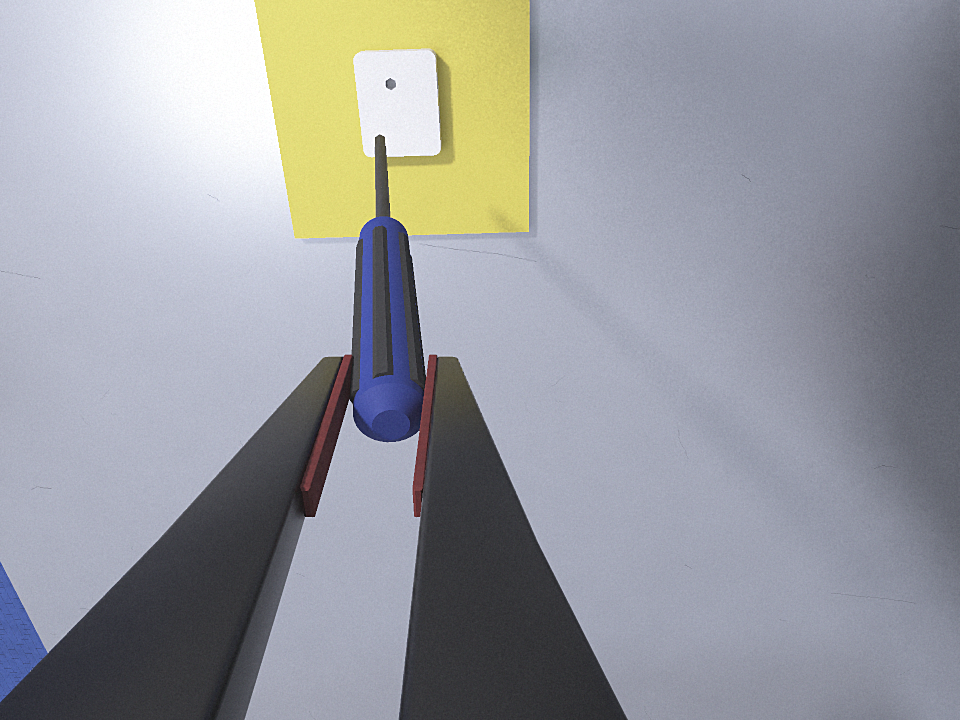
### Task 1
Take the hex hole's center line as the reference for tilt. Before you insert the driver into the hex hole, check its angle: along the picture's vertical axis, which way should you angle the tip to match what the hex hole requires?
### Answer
Down

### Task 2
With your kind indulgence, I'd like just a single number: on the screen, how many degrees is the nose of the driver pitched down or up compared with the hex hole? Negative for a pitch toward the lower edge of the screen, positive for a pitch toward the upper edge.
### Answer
+3°

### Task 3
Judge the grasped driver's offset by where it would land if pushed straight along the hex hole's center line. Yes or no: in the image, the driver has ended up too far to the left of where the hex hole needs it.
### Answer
No

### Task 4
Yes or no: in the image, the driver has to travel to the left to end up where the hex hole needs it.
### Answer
Yes

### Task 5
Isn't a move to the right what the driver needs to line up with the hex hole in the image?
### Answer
No

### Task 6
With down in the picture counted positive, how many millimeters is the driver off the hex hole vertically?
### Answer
11.6 mm

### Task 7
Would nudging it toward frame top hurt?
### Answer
No

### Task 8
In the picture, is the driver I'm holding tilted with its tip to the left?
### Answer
Yes

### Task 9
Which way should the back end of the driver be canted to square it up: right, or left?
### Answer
It should be canted left.
